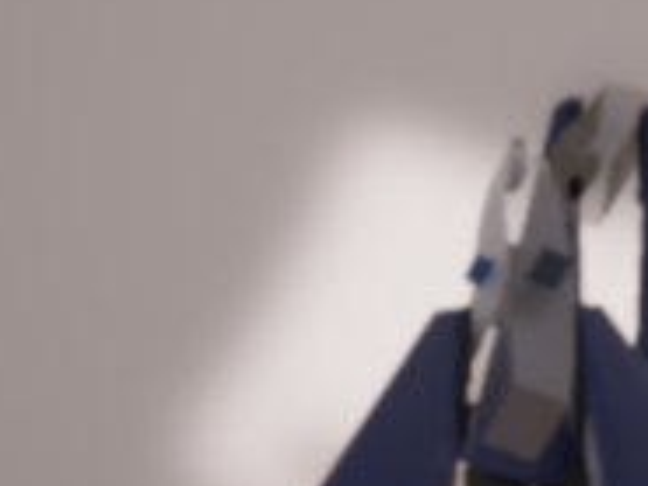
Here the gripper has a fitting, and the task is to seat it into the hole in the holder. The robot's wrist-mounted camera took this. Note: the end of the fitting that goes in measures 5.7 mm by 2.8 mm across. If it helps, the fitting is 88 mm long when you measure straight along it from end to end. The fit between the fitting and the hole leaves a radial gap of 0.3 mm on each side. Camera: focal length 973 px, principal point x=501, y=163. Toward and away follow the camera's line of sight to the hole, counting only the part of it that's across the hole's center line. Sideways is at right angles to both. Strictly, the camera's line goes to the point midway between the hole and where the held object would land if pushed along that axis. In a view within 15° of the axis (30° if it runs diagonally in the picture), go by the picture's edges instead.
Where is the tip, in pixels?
x=515, y=147
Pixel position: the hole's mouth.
x=575, y=188
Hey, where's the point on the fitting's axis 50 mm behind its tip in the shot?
x=519, y=268
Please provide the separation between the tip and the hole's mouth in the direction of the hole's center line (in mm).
3.2 mm
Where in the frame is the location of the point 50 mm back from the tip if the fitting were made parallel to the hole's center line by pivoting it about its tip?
x=409, y=261
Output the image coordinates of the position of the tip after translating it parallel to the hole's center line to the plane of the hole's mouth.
x=520, y=141
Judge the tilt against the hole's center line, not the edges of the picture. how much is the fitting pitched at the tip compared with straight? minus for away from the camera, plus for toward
-13°
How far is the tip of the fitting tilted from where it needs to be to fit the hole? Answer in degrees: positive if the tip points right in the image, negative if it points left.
-17°
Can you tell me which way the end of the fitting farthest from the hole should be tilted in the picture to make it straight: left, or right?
Left
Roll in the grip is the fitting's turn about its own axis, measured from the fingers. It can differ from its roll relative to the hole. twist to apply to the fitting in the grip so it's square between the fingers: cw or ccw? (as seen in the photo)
ccw
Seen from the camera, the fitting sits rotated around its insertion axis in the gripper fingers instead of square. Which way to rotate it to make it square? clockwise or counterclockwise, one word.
counterclockwise
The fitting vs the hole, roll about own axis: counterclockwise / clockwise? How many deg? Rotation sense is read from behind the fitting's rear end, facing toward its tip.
Can't tell exactly from this view: somewhere between 40° clockwise and 5° clockwise. I'd look again from closer, or from another side.
